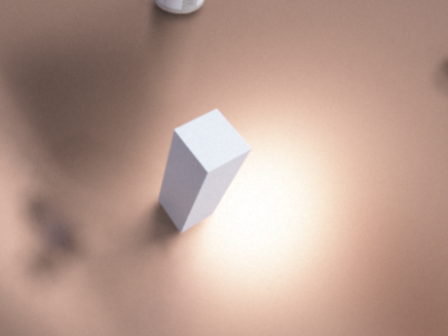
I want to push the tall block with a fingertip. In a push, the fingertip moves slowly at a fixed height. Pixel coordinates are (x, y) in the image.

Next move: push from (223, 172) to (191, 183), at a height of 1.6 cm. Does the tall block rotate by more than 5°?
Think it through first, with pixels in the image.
In the image, it goes mostly left.
The center of mass is at (196, 178). Projected to the push's height, it's at (188, 197).
The push's line passes above the center of mass.
Pushing left, above the center of mass, turns it counterclockwise.
Answer: Yes.
